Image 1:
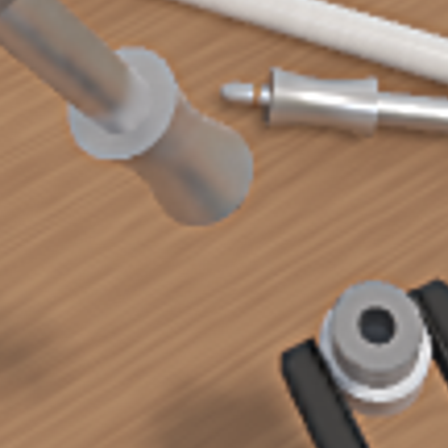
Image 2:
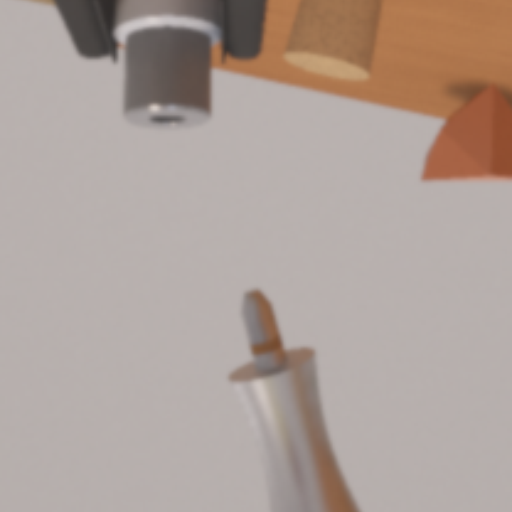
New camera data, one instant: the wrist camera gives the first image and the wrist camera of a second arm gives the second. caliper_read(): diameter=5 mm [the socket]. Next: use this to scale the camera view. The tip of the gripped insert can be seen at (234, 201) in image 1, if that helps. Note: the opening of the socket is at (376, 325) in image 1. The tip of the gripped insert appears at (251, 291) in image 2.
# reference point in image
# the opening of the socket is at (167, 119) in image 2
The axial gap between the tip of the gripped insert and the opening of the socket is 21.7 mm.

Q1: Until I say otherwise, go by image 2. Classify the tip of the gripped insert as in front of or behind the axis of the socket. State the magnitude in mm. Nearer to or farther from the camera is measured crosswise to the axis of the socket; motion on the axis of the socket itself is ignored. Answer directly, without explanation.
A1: 16.4 mm behind

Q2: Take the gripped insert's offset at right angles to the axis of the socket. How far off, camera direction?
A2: 16.4 mm too far from the camera.

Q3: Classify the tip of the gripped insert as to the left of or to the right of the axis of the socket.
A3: right

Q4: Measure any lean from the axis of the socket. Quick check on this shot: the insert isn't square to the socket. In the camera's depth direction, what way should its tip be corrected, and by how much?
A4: Away from the camera, 10°

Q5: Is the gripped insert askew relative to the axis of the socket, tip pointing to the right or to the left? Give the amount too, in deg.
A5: 15° left

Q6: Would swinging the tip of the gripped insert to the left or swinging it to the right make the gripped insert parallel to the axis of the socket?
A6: right
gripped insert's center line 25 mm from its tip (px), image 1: (152, 129)
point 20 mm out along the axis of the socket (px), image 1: (380, 287)
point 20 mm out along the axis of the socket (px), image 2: (165, 273)
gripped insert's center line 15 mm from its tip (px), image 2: (280, 396)
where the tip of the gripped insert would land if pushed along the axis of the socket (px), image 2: (247, 143)
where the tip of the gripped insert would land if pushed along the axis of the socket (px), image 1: (244, 249)
